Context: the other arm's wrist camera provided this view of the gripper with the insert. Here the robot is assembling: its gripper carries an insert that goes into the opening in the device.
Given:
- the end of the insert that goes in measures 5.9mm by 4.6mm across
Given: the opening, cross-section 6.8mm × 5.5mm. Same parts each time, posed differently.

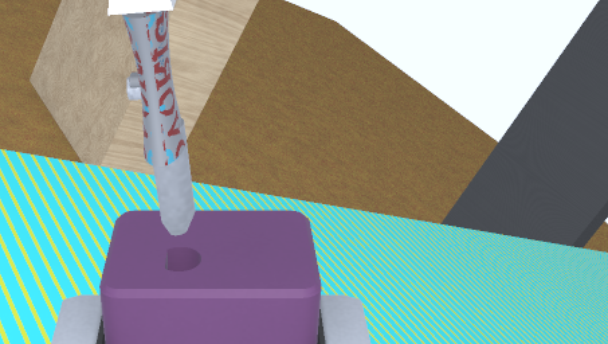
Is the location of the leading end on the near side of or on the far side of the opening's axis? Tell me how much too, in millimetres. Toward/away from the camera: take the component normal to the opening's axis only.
near side, 2.7 mm
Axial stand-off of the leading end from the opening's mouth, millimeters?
6.9 mm

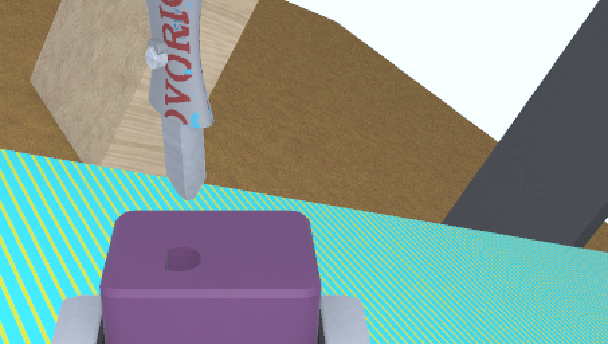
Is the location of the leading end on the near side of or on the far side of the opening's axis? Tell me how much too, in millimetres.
near side, 0.9 mm
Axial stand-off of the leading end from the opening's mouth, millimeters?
11.7 mm

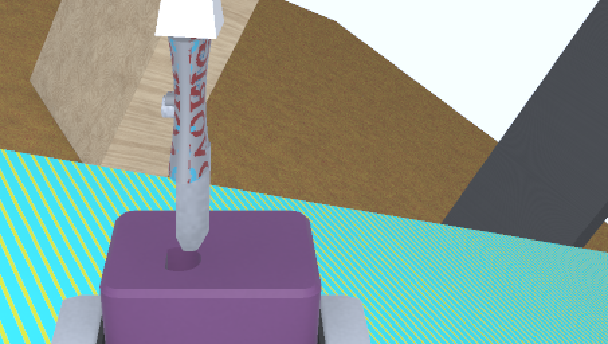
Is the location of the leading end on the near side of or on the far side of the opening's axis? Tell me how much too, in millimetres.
near side, 0.4 mm
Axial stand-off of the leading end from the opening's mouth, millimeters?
2.5 mm

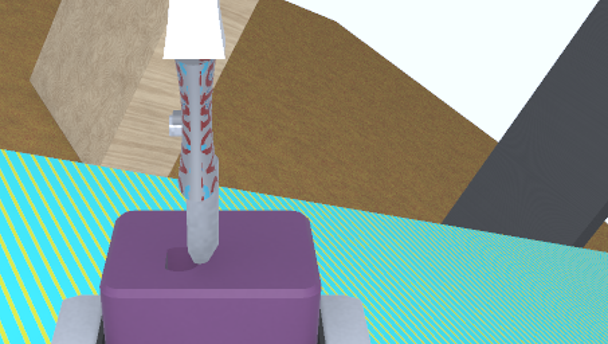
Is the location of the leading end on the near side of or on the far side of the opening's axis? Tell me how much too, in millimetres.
near side, 0.3 mm
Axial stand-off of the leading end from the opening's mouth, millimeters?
0.2 mm

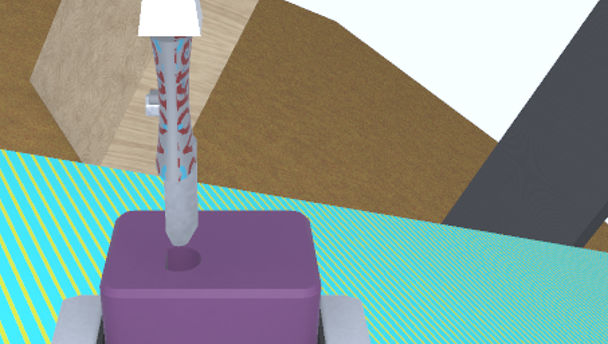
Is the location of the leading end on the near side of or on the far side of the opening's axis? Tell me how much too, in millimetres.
far side, 0.4 mm
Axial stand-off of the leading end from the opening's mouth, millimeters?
3.0 mm

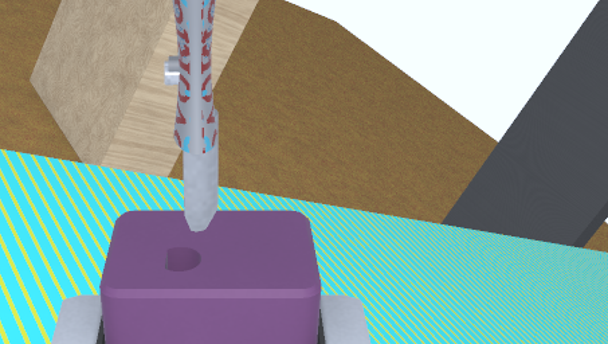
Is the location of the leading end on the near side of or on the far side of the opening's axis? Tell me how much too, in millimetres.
near side, 6.4 mm
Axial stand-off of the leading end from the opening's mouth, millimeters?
9.7 mm

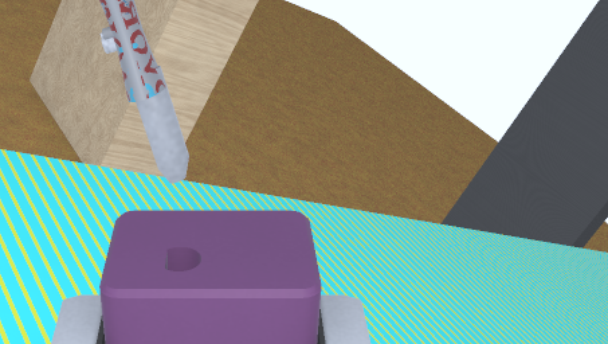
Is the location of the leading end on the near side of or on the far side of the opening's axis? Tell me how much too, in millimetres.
far side, 4.2 mm
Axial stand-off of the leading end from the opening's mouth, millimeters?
11.5 mm

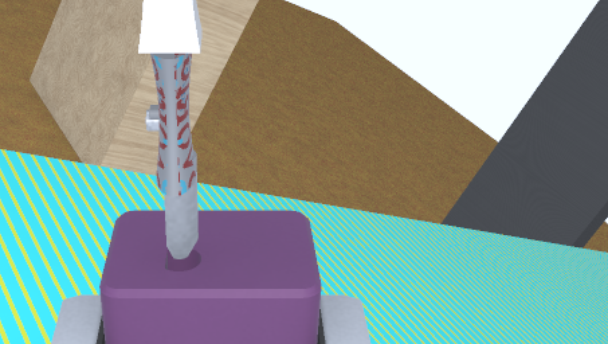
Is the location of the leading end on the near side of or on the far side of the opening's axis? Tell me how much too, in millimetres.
0.0 mm
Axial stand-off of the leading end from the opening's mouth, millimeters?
0.9 mm
